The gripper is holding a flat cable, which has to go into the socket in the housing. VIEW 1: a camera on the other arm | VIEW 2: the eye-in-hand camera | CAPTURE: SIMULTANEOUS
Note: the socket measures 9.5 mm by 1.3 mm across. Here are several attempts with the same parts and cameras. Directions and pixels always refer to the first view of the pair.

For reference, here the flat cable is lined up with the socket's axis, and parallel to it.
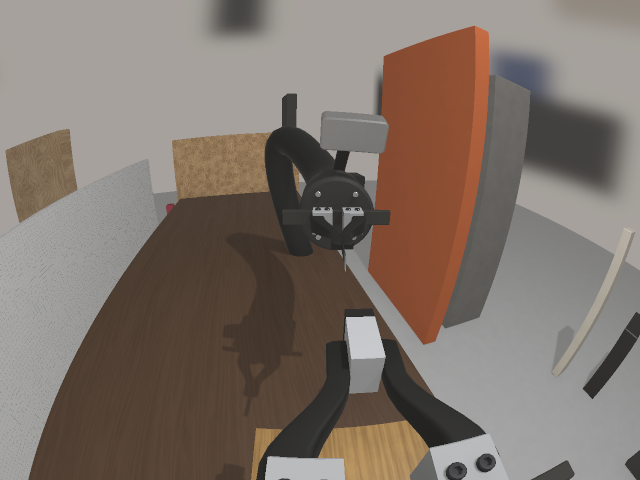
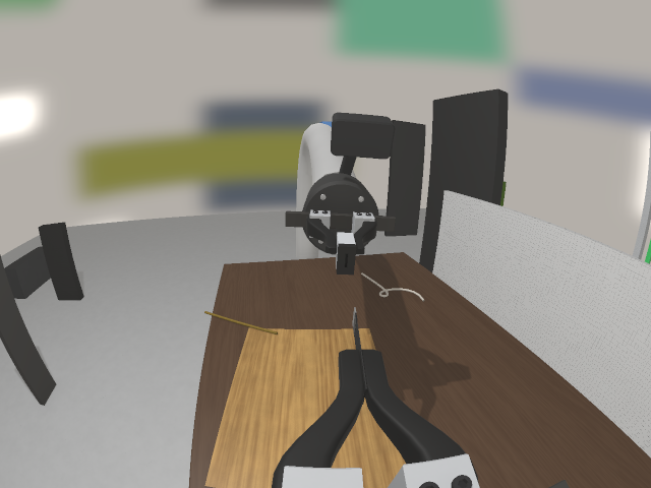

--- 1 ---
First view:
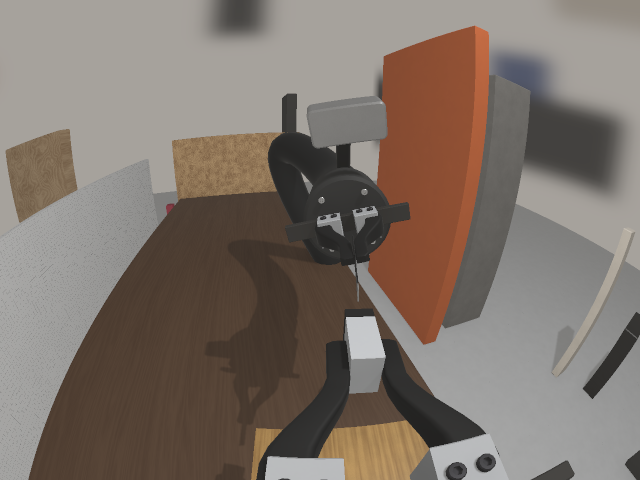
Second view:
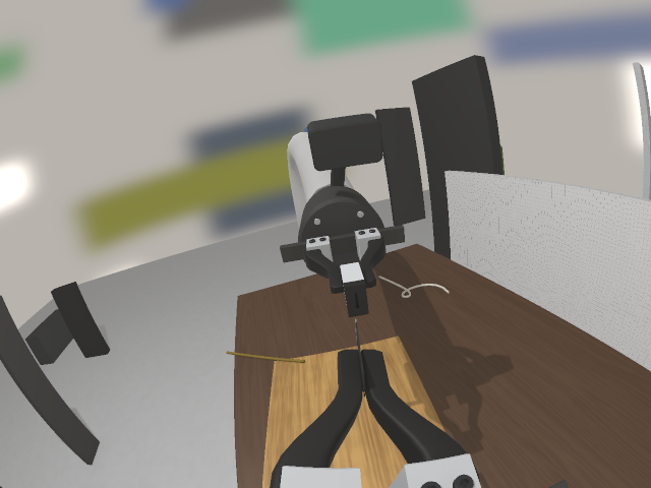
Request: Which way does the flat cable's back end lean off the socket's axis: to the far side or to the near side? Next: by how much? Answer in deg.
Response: near side, 13°

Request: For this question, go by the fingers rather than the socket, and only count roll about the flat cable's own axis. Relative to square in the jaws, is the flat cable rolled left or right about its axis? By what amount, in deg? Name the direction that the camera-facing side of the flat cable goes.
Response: right, 8°

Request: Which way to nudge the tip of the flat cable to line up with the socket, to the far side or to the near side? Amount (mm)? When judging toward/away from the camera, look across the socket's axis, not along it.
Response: far side, 0.1 mm

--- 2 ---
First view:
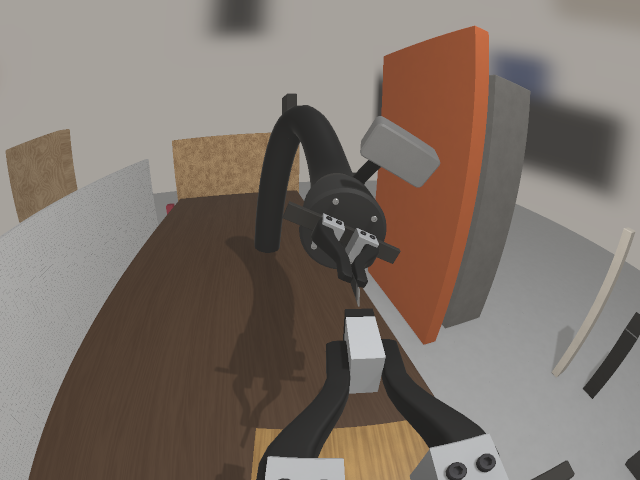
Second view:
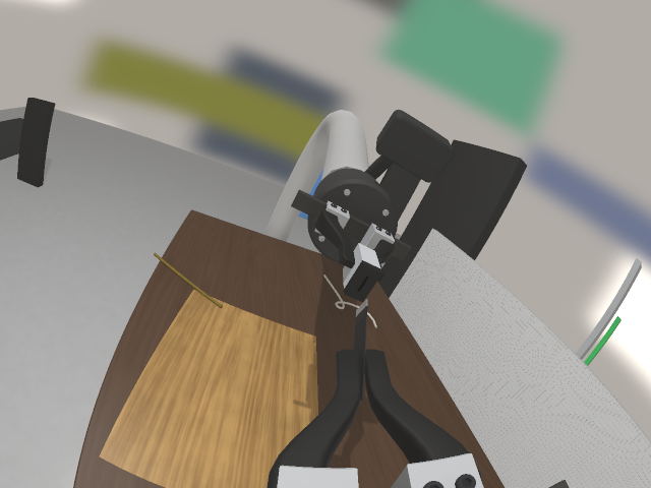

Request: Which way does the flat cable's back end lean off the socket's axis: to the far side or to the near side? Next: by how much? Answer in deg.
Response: far side, 13°

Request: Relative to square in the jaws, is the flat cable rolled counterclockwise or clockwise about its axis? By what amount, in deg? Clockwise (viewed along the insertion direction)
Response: clockwise, 24°

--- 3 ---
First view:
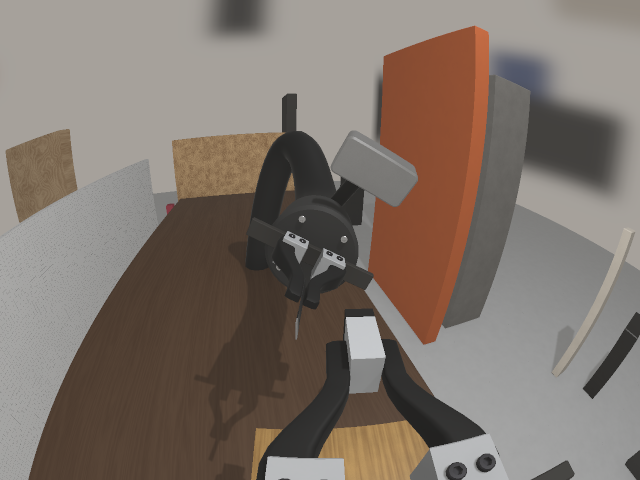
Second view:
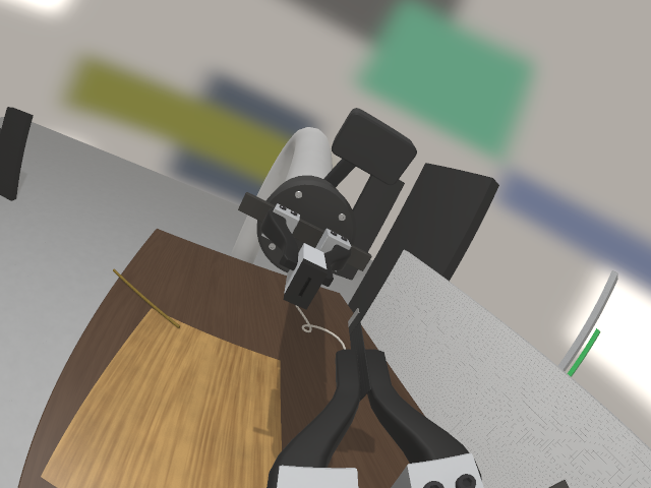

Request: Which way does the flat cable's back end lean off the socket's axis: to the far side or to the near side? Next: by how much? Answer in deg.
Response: far side, 5°

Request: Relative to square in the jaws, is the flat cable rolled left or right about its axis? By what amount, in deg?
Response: left, 24°

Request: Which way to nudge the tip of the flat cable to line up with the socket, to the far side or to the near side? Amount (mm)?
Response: near side, 1.8 mm
